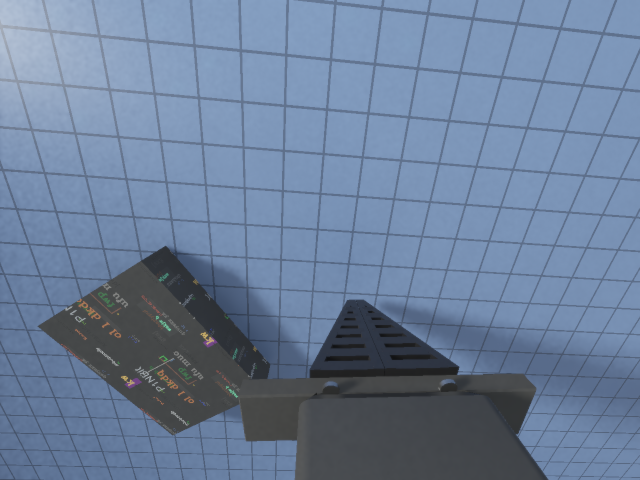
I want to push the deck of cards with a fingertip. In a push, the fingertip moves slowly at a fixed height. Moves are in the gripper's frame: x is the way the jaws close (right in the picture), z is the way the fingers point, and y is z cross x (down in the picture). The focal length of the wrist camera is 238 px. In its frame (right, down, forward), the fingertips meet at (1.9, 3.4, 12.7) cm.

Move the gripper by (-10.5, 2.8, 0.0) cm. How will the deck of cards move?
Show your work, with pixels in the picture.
The push goes from (355, 303) to (167, 347).
In the picture, it goes mostly left.
The center of mass is at (169, 347).
The push's line passes through the center of mass.
Pushing left, through the center of mass, slides it with almost no turn.
Answer: It slides along with almost no turn.

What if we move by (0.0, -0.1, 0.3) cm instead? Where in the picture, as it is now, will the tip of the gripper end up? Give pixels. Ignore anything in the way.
(354, 298)

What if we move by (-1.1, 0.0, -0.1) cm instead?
(334, 304)
